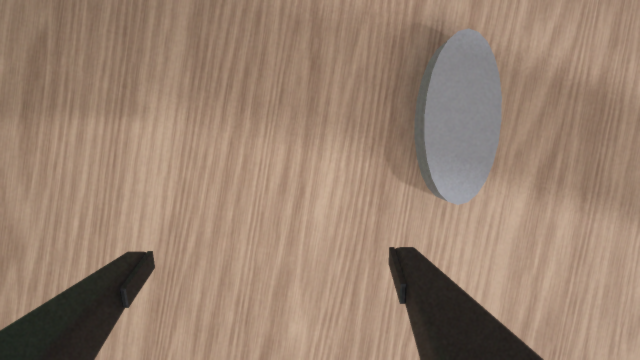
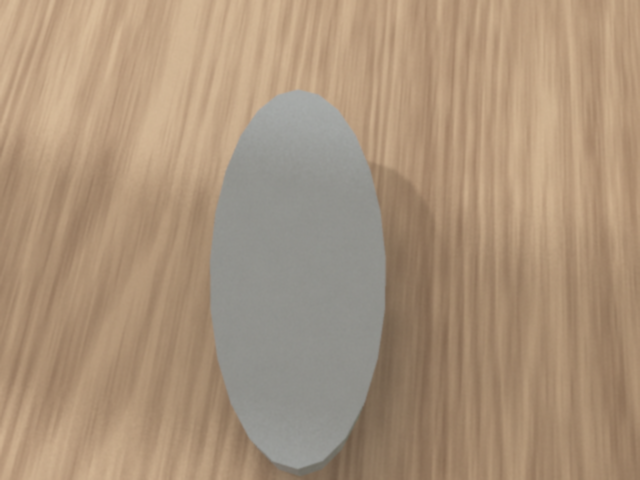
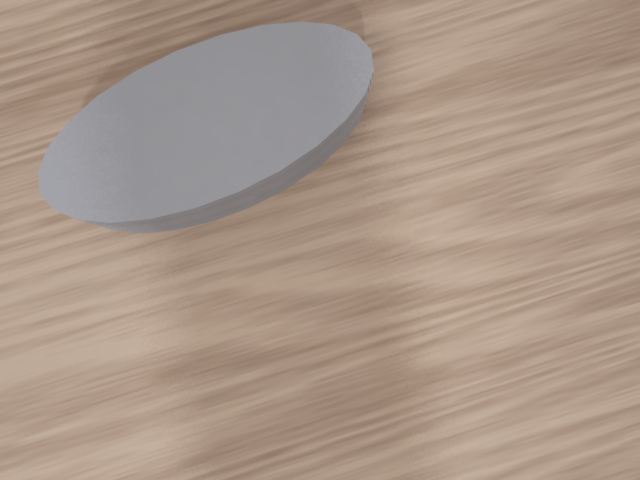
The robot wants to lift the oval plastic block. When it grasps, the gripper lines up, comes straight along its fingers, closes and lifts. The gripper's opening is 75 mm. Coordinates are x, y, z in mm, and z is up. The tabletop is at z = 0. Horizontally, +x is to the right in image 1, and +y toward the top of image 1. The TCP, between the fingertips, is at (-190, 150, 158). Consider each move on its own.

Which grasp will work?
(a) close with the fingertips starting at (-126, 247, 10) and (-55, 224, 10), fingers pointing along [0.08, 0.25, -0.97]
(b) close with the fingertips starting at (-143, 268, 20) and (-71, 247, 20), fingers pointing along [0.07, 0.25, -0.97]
(a)

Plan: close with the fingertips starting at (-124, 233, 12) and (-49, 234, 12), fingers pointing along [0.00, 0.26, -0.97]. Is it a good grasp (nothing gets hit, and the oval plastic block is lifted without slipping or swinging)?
Yes.

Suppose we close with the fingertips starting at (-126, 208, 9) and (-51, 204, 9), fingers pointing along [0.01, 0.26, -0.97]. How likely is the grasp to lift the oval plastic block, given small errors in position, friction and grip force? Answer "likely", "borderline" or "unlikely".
likely

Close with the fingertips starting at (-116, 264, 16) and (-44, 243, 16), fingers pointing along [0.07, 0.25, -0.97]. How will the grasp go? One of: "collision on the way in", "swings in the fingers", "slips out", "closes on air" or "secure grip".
slips out

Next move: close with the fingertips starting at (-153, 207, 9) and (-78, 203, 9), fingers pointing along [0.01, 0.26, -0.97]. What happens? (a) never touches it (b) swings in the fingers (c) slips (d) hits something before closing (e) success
d

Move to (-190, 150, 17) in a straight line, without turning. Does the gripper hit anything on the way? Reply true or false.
false

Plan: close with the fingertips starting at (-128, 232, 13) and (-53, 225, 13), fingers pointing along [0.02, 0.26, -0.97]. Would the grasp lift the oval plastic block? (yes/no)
yes

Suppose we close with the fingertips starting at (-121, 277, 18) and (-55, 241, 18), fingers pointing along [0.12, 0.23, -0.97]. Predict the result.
A finger catches its edge, and pushes it aside.

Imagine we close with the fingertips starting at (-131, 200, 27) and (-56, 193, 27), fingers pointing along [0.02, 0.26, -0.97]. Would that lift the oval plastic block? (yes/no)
yes

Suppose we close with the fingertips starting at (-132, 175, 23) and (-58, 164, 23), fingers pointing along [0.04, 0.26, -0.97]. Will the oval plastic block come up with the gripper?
Yes.
